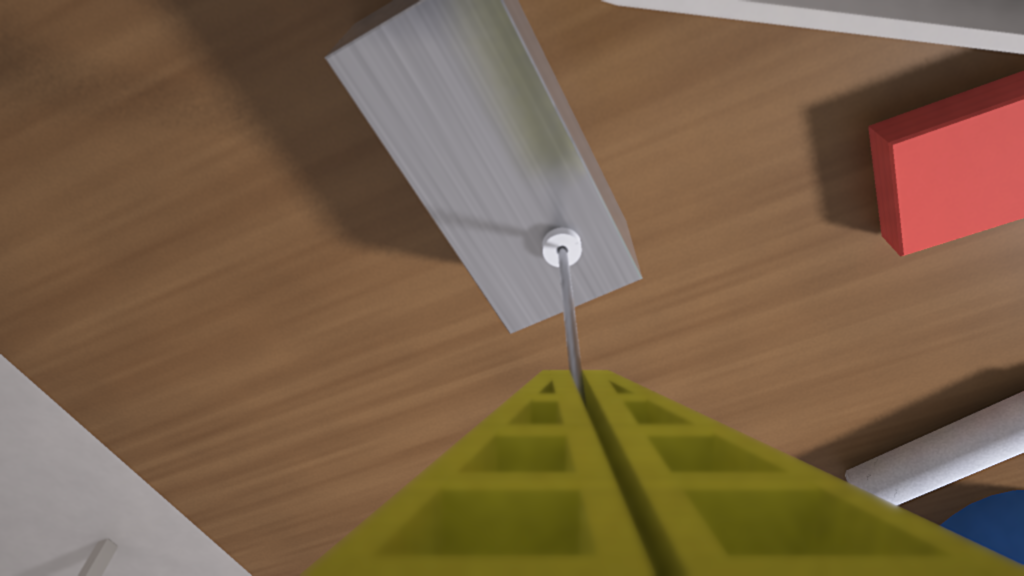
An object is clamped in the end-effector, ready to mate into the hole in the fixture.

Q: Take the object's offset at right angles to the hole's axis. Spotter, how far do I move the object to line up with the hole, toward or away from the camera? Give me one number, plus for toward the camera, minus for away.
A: -0.8 mm
